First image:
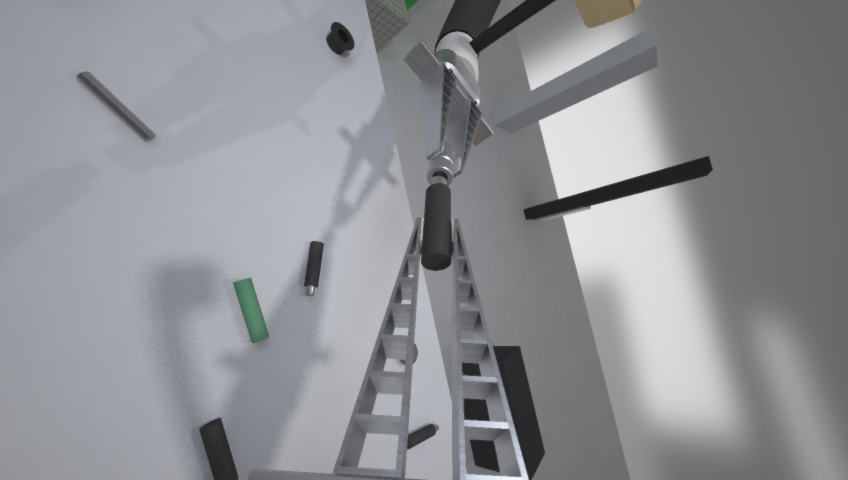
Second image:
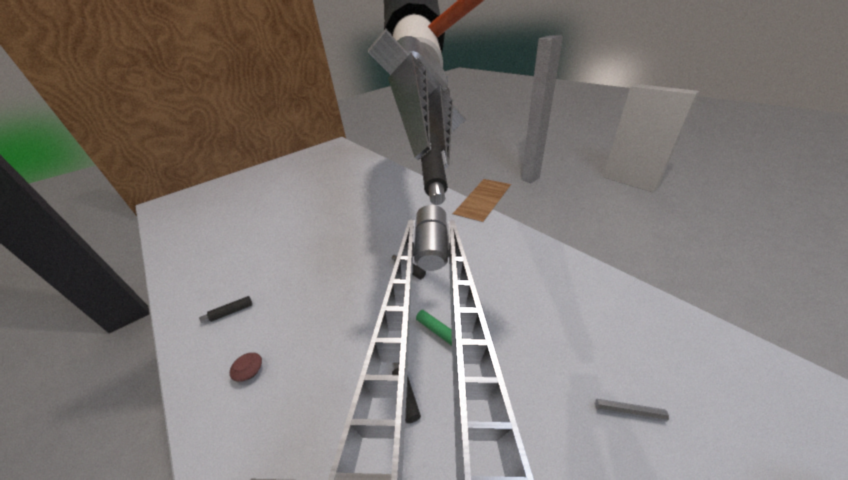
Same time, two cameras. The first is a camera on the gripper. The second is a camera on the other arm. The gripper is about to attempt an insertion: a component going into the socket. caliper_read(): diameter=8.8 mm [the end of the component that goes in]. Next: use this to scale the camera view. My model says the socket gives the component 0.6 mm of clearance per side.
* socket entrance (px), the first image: [439, 178]
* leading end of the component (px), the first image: [438, 181]
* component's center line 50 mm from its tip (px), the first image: [436, 247]
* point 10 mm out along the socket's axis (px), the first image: [438, 187]
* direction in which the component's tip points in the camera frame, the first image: [0.05, -0.77, 0.64]
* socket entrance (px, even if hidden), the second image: [431, 215]
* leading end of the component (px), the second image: [437, 199]
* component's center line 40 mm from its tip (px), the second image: [431, 158]
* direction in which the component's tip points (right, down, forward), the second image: [0.07, 0.76, -0.65]
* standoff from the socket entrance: 9.7 mm
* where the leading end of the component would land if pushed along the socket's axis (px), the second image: [437, 211]
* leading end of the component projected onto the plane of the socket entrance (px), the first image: [439, 172]

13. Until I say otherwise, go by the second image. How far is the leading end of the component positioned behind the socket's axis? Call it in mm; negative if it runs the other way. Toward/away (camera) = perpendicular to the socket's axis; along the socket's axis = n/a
-2.7

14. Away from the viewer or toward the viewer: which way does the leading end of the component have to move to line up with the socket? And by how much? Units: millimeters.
away, 2.7 mm

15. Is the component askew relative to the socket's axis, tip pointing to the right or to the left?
right

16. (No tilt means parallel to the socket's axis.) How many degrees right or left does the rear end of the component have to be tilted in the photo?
5° right.

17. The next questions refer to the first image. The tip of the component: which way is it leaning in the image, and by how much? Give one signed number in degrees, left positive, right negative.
3°

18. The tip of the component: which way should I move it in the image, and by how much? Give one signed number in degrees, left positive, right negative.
-3°
